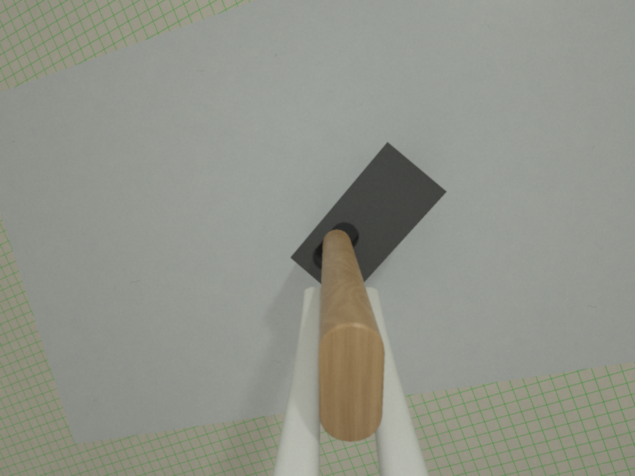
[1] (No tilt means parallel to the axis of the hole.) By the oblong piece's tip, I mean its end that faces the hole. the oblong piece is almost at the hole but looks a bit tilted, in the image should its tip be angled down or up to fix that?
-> its tip should be angled down.
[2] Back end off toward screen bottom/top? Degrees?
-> Toward screen bottom, 5.8°
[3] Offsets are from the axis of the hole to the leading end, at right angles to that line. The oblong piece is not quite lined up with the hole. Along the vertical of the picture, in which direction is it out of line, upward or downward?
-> Downward
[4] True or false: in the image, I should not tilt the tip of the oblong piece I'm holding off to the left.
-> True
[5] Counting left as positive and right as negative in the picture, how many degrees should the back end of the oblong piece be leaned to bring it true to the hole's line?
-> 6.1°
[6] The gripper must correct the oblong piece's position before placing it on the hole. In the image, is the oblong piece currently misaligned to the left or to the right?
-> To the right
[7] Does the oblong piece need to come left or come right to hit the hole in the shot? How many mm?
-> Left, 1 mm
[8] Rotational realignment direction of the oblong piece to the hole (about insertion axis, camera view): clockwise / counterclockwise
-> clockwise
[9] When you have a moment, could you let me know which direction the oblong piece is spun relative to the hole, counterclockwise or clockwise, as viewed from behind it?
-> Counterclockwise
